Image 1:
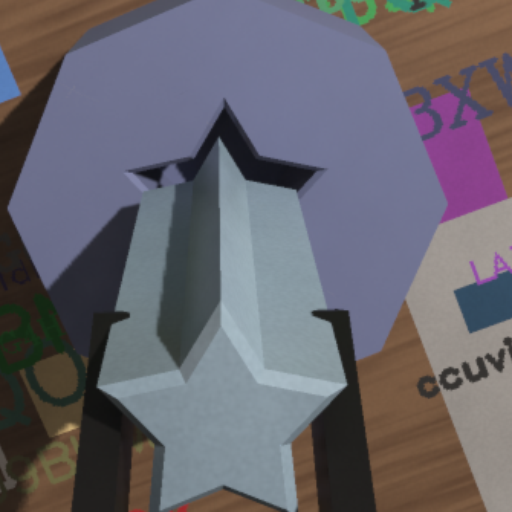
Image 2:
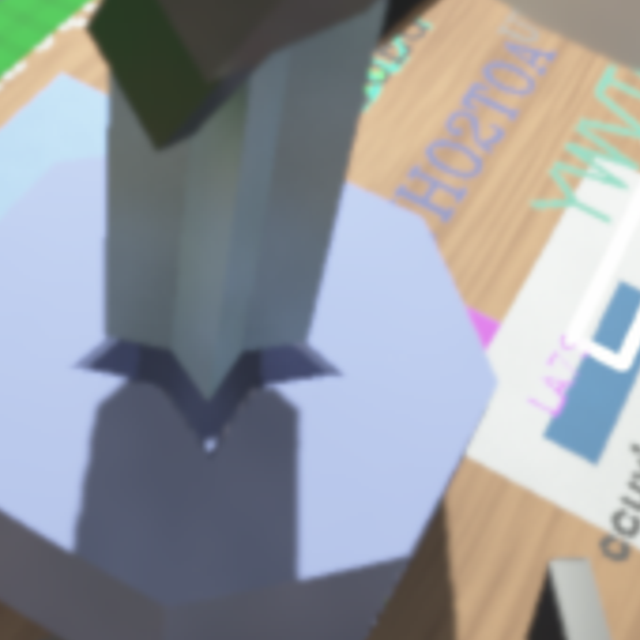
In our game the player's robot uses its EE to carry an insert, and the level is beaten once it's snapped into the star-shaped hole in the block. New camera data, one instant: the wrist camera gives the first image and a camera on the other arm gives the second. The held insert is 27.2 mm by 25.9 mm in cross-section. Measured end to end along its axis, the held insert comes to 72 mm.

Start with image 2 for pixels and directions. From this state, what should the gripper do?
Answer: It's lined up and straight, so push it straight in.
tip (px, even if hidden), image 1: (219, 212)
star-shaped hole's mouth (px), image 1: (225, 202)
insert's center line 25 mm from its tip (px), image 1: (220, 264)
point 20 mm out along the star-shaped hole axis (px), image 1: (226, 240)
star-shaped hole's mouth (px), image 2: (207, 336)
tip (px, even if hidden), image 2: (205, 317)
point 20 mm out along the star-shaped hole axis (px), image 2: (219, 243)
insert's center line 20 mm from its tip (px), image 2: (216, 219)
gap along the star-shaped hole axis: 5.4 mm
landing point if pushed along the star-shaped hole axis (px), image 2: (202, 340)
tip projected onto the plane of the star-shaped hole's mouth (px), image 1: (219, 203)
